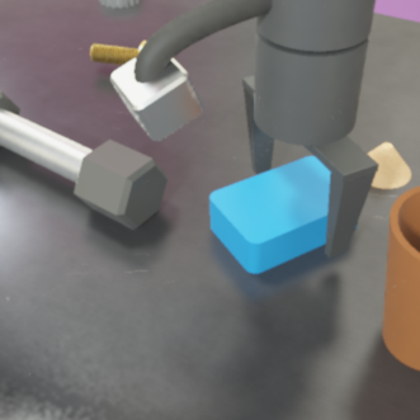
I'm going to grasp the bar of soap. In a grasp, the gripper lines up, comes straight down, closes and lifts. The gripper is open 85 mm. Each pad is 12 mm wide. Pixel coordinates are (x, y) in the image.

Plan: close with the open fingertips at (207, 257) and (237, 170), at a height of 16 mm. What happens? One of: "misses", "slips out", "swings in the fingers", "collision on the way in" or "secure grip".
slips out
